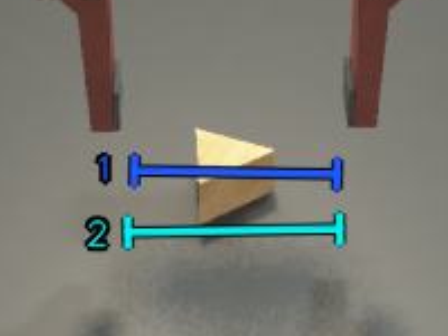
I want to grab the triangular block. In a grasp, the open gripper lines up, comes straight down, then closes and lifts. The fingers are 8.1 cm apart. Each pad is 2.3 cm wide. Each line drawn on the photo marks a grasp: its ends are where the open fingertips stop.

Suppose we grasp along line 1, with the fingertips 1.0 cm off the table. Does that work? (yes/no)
yes
